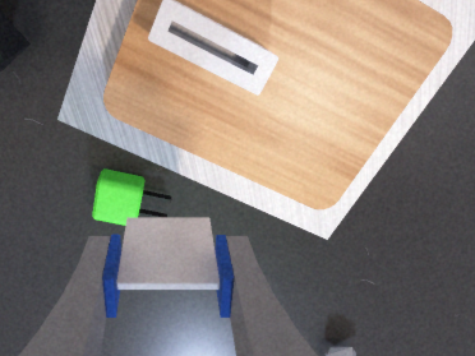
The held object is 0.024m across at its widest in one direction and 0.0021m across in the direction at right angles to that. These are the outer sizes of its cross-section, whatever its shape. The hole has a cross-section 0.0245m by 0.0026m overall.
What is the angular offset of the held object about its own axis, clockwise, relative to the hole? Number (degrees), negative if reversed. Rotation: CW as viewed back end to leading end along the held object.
-24.5
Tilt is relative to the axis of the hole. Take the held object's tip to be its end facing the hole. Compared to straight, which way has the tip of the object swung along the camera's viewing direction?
Toward the camera
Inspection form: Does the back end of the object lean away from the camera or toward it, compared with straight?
The back end leans 2.5° away from the camera.
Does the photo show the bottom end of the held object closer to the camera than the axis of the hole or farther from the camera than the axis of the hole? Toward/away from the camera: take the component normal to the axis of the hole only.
farther
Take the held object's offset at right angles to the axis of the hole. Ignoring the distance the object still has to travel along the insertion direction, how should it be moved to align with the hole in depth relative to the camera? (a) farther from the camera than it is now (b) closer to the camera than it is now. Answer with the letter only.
b
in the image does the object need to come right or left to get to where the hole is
right
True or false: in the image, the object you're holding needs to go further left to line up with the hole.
False
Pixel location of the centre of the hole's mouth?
[213, 48]
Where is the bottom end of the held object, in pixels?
[168, 220]
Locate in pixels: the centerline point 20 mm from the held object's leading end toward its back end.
[168, 258]
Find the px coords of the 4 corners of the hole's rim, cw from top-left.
[172, 20], [258, 65], [253, 75], [167, 31]
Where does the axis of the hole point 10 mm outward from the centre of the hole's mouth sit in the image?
[216, 53]
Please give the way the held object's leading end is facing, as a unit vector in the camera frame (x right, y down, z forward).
[0.00, -0.55, 0.83]
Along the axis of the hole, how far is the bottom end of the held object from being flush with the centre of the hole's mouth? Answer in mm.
Can't tell exactly when looking along the axis: about 0 to 9 mm. A look from the side would help.
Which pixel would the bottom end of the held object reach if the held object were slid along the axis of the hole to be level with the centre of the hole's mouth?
[168, 210]
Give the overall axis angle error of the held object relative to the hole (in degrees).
2.6
